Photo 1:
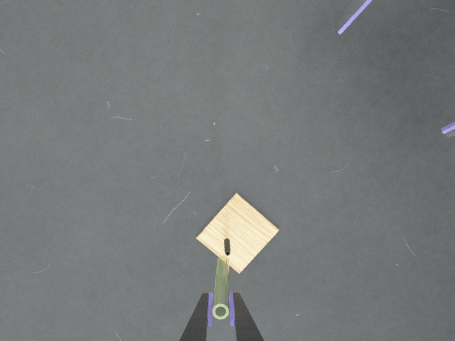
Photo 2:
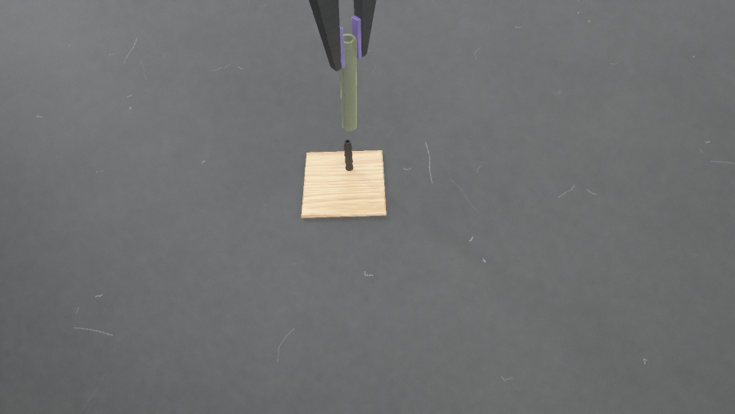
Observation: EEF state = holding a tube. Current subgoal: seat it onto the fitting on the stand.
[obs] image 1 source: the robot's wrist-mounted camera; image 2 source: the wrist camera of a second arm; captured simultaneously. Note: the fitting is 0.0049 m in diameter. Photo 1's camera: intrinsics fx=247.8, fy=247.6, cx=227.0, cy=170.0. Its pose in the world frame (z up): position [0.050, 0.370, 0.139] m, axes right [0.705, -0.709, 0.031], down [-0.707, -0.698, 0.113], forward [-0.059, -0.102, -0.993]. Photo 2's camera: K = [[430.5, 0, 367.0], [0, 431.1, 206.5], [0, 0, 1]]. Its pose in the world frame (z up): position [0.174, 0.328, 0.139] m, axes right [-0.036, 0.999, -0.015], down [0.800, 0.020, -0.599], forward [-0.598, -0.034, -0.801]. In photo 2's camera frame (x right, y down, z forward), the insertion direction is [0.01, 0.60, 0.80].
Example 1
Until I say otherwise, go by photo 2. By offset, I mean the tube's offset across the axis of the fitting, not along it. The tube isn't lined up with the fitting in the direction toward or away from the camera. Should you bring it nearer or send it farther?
Nearer
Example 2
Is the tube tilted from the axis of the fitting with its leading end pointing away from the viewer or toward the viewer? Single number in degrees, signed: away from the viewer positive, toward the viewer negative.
-1.3
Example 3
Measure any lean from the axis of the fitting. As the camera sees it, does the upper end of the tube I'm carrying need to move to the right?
No
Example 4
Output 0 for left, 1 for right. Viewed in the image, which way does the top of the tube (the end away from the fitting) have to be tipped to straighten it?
0
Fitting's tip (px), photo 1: (227, 253)
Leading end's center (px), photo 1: (223, 260)
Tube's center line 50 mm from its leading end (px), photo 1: (220, 307)
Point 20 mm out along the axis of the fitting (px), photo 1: (228, 266)
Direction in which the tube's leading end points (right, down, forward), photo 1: [0.01, -0.11, 0.99]
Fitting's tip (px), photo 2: (347, 141)
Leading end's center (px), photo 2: (349, 126)
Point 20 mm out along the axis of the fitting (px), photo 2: (345, 114)
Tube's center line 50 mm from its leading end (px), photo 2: (347, 45)
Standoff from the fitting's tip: 8.2 mm
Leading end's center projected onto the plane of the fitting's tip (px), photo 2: (350, 137)
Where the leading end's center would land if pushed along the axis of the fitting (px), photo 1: (223, 255)
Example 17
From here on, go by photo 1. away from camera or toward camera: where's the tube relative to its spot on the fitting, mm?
away from camera, 1.4 mm
